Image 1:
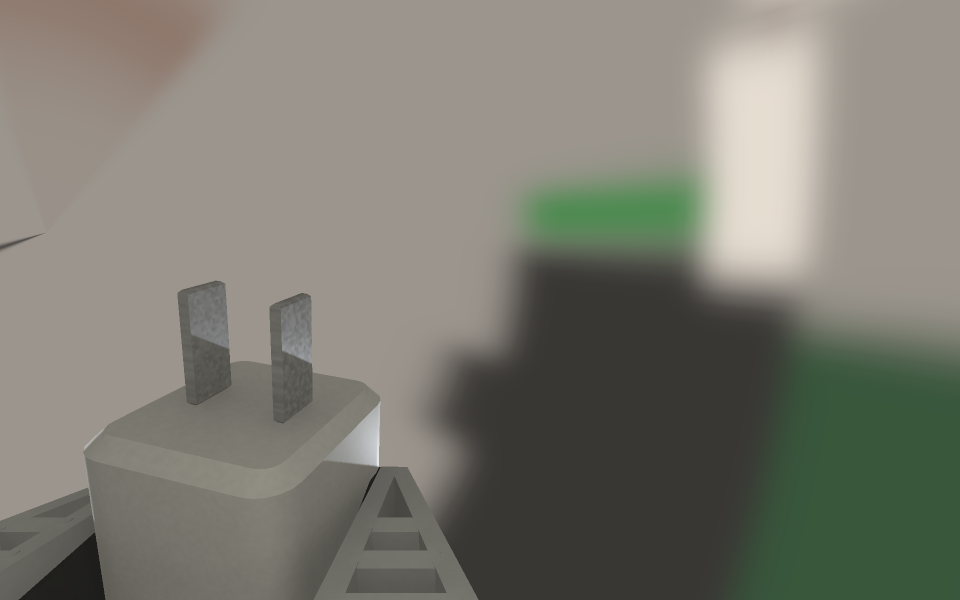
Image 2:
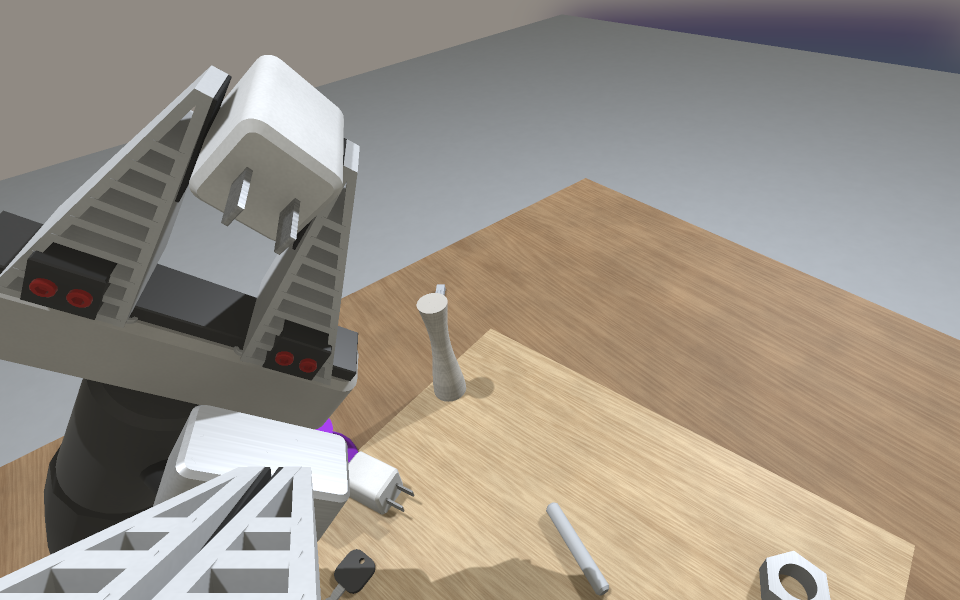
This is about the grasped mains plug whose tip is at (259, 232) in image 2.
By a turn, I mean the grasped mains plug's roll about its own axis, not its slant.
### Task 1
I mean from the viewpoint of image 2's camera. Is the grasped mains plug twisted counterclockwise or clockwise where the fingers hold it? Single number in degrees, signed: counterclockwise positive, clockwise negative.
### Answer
-14
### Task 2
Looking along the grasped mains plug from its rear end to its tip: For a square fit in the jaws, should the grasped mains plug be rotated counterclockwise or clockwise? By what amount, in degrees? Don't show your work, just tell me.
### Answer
clockwise, 14°
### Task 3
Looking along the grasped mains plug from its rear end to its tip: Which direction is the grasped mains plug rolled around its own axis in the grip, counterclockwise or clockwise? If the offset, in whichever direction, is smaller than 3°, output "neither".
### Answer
counterclockwise
